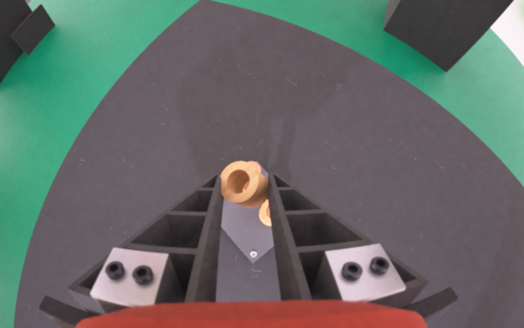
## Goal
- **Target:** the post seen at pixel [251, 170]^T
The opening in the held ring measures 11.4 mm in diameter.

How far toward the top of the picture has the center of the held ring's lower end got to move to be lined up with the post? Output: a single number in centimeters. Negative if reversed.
1.2

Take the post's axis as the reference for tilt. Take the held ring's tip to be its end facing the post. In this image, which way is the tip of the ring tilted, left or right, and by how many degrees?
Right, 20 degrees

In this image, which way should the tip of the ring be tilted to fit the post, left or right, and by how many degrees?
Left, 20 degrees
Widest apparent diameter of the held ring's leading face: 36 px
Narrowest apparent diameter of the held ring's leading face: 33 px
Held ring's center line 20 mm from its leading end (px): (238, 181)
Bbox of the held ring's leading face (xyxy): [235, 173, 270, 208]
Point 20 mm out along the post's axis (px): (252, 158)
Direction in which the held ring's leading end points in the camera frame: [0.28, 0.31, 0.91]
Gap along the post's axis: 0.3 cm
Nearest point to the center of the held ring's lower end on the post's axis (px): (251, 168)
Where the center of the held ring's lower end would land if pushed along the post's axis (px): (252, 191)
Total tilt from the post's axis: 21 degrees
